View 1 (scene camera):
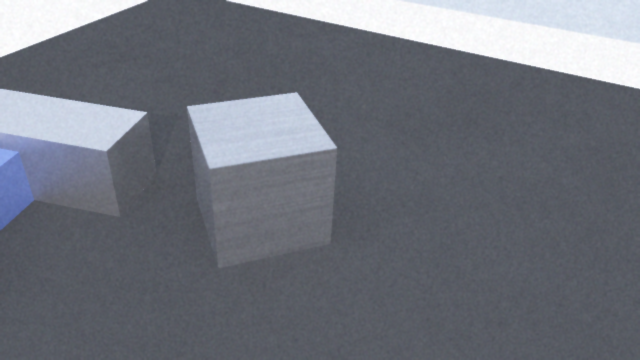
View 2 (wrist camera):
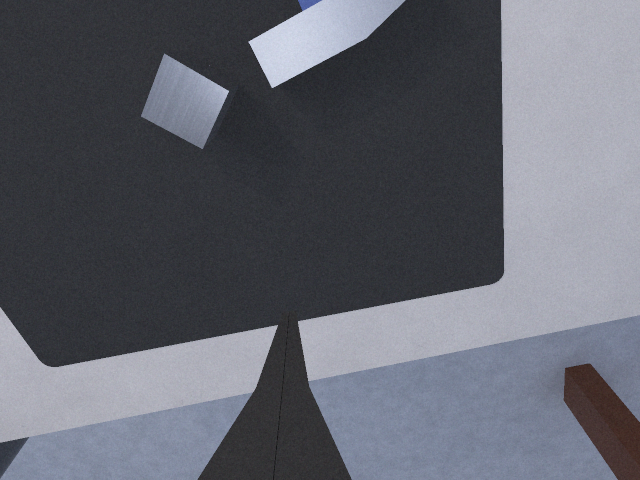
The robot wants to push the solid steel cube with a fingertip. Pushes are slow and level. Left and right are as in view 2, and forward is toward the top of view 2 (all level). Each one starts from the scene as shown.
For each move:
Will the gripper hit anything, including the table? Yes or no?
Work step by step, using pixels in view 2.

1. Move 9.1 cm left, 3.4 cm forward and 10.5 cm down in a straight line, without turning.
Path of the gripper's tip: (290, 319) to (125, 143)
Height above the table: 15.2 cm to 4.7 cm
Nothing is in the way.
Answer: No

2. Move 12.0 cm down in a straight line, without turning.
Path of the gripper's tip: (290, 319) to (299, 192)
Height above the table: 15.2 cm to 3.2 cm
Nothing is in the way.
Answer: No
